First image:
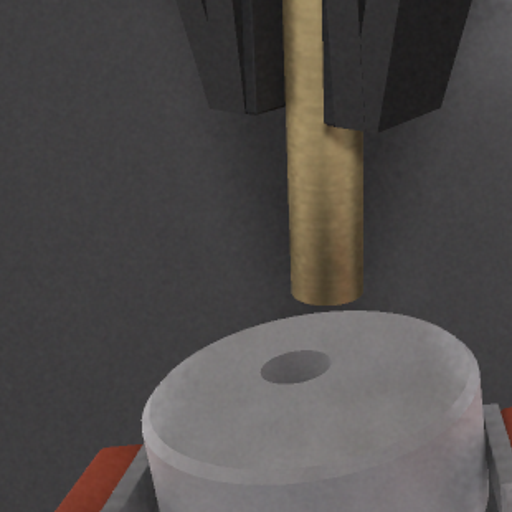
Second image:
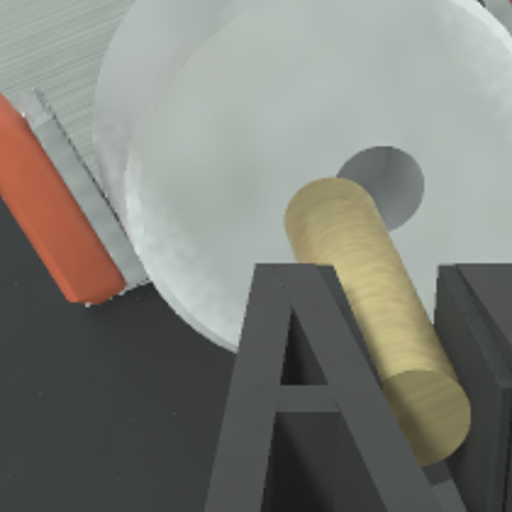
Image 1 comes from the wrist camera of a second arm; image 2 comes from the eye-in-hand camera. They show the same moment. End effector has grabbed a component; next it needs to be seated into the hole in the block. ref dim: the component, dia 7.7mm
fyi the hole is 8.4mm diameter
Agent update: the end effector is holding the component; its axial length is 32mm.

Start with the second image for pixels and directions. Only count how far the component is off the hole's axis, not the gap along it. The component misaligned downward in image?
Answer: No
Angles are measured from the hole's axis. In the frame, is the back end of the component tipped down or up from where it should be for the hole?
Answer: down
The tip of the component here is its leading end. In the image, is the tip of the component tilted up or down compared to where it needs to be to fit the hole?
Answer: up
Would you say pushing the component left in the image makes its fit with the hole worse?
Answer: Yes
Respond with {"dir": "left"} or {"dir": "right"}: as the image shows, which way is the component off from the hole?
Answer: {"dir": "left"}
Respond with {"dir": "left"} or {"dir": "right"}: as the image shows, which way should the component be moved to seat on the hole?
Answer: {"dir": "right"}
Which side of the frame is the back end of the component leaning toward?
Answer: Left
